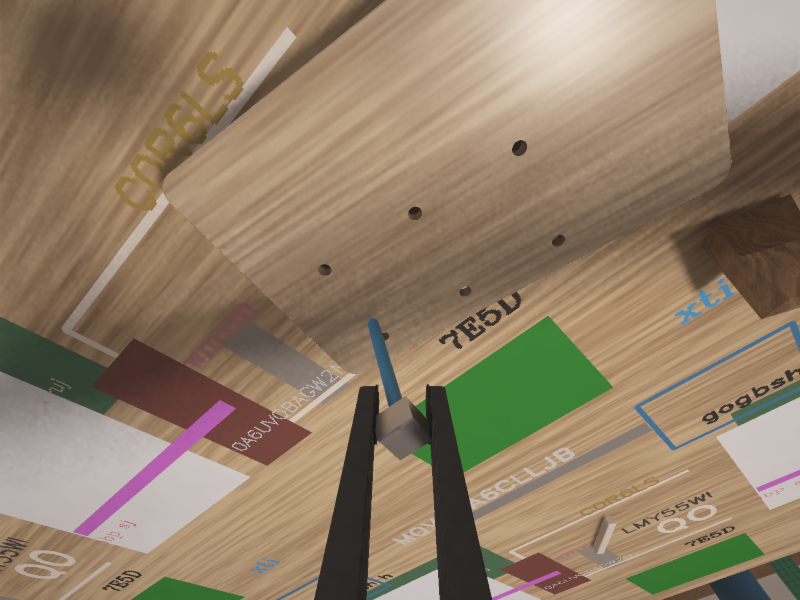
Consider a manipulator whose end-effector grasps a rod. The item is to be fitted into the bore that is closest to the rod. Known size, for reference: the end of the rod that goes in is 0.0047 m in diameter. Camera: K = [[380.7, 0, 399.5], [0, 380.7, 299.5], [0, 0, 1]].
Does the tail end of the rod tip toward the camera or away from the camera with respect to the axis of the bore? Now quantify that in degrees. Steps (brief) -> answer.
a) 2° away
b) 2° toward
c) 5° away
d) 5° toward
If it were straight, the rod would be seen about 37° from end-on
It's seen about 32° from end-on
Its tail end leans 37 - 32 = 5° toward the camera, so its tip points away from the camera
Answer: d
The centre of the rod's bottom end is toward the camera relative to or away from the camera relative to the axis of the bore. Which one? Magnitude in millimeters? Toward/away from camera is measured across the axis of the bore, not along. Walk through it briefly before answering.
Tip at [372, 321], bore at [383, 336]
Gap along the axis ≈ 2.8 mm
Pushed straight in, it lands at [372, 316]
Its miss has a component of 20.1 px toward the camera
Scale that way ≈ 1.86 px/mm
Offset = 20.1 / 1.86 = 10.8 mm
Answer: Toward, 10.8 mm
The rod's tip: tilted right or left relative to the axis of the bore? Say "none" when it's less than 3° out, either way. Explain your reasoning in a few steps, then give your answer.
Tip at [372, 321]
50 mm back along its center line: [396, 406]
If it were straight, that would be at [375, 421]
The difference has a component of 21.7 px right
At about 3.35 px/mm, that's 21.7 / 3.35 = 6.5 mm
Its tail end leans asin(6.5 / 50) = 7° that way, so its tip points left
Answer: Left
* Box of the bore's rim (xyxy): [377, 331, 389, 340]
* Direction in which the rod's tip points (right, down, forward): [-0.21, -0.46, 0.86]
